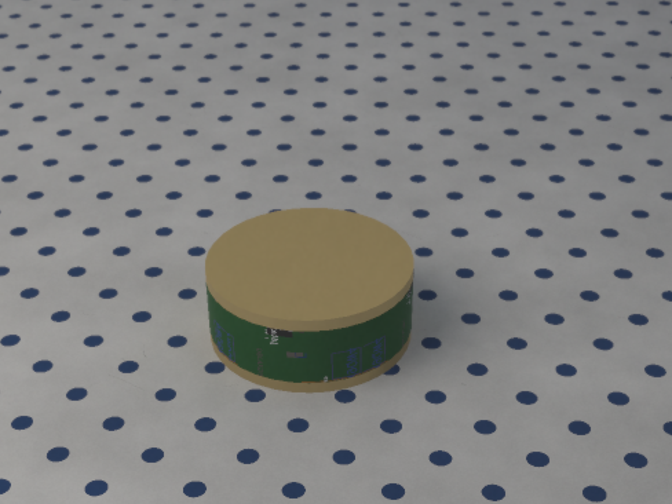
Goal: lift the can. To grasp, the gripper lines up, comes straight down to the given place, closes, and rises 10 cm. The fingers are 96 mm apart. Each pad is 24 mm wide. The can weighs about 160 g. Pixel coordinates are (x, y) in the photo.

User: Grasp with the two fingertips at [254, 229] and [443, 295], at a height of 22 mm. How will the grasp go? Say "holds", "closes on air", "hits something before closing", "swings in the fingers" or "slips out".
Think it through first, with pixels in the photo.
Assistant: Way in: clear.
The fingers overlap it by 13 mm from their tips.
Width at the pads: 80 mm
Once gripped, the pads press on it about 20° from head-on.
Weight: about 160 g
Center of mass: [310, 295], 25 mm horizontally from the middle of where it's gripped
The pads can hold that.
Answer: holds
